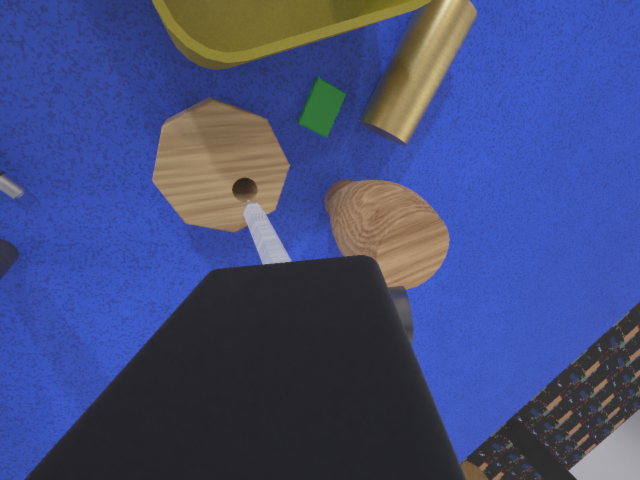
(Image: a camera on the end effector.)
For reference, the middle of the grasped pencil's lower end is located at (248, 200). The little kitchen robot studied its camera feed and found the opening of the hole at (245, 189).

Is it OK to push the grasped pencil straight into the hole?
Not yet. Move the grasped pencil 0.13 cm to the near side. Then push it straight in.
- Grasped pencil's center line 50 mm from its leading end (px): (275, 259)
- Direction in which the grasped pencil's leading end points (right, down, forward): [-0.34, -0.42, 0.85]
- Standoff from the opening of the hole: 1.04 cm
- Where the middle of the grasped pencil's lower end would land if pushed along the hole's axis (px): (244, 193)
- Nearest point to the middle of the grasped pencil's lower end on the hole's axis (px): (248, 197)
